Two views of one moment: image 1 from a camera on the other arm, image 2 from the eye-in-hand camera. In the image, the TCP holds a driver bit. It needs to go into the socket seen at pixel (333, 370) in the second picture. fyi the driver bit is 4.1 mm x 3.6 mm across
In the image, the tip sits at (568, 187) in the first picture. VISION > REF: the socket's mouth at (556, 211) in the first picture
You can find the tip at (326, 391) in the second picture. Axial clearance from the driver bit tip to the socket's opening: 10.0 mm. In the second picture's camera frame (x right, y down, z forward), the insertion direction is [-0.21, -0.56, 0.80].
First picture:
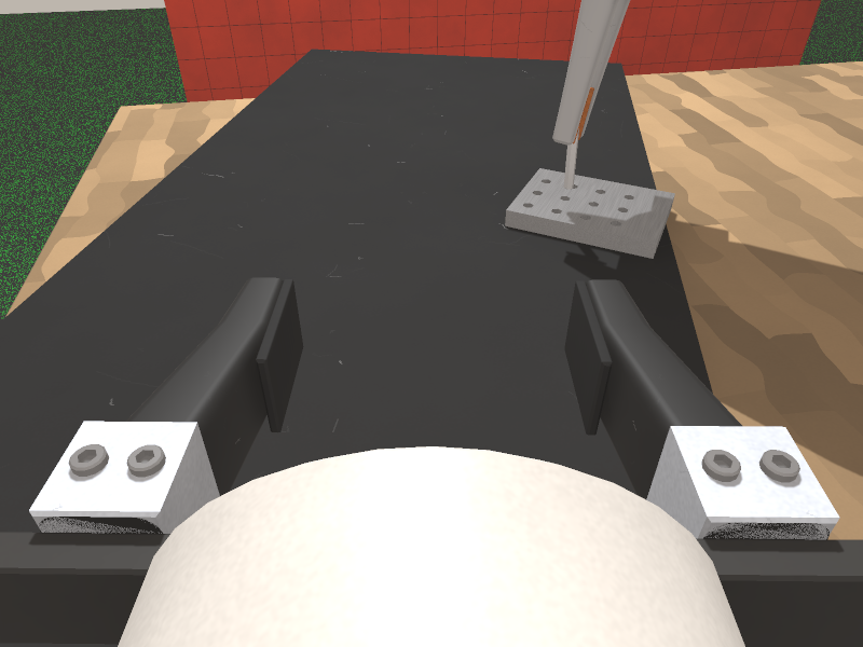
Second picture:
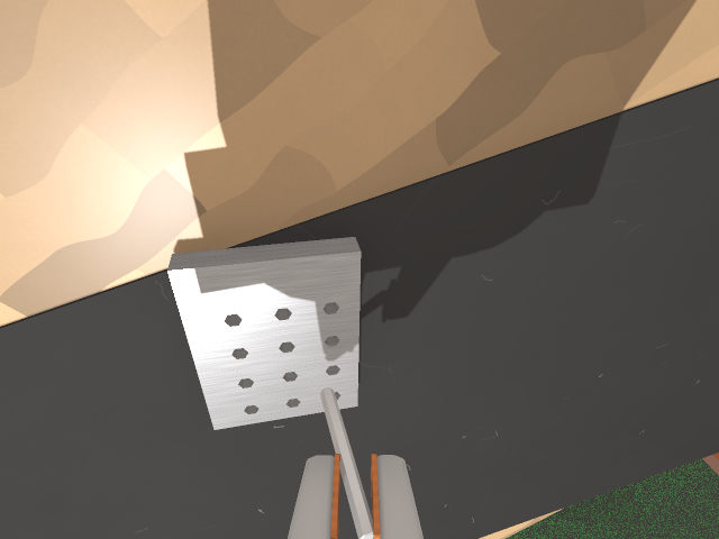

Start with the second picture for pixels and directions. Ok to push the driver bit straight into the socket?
Not yet. Tilt the driver bit's rear end 4° left and 2° to the near side, pivoting on its tip. Move the driver bit 3.1 mm right and 3.2 mm to the far side. Then slide it straight in.

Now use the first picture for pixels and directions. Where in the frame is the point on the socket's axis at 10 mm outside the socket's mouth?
(559, 189)

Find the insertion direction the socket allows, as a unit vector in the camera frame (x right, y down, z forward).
[0.00, 0.79, 0.61]

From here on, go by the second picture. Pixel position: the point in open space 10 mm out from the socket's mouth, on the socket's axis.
(338, 396)

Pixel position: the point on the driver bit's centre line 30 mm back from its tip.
(355, 493)

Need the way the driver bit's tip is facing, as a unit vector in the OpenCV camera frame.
[-0.28, -0.57, 0.77]

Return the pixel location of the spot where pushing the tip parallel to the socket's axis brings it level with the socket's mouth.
(321, 365)

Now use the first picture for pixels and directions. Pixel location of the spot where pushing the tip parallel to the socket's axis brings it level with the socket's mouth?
(565, 209)

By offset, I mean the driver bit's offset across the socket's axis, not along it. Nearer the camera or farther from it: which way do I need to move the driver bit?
Nearer the camera.

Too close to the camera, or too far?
Too far.

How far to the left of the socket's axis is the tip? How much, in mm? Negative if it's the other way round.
-3.5

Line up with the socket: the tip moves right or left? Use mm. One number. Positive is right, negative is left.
-3.5
